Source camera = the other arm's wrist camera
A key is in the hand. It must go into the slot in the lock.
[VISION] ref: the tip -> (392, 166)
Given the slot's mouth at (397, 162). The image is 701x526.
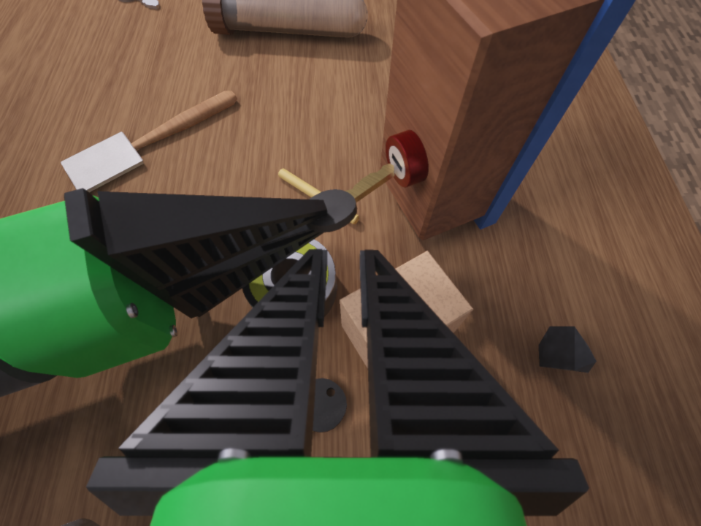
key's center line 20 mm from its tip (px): (358, 189)
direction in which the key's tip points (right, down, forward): [0.75, -0.57, 0.33]
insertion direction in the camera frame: [0.91, -0.37, 0.18]
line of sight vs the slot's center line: 68°
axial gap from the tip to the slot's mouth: 0.8 mm
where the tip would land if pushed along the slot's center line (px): (393, 166)

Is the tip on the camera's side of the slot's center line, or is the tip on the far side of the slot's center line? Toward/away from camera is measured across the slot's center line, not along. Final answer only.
far side

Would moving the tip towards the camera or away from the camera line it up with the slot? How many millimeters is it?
5.1 mm towards

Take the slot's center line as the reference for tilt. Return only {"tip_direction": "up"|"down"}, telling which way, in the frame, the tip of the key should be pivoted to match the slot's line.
{"tip_direction": "down"}

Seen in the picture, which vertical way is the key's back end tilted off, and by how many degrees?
Down, 12°

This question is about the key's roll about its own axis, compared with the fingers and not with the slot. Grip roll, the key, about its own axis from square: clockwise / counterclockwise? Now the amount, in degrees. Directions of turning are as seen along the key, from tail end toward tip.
25° counterclockwise

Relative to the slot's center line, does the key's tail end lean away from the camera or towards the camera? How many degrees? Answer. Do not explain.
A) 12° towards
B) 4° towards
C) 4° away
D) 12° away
A

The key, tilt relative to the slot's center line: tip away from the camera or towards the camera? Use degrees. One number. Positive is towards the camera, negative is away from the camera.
-12

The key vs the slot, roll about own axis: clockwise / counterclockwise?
counterclockwise

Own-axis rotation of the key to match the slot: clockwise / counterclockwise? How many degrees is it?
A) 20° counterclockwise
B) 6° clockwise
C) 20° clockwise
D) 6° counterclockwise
C
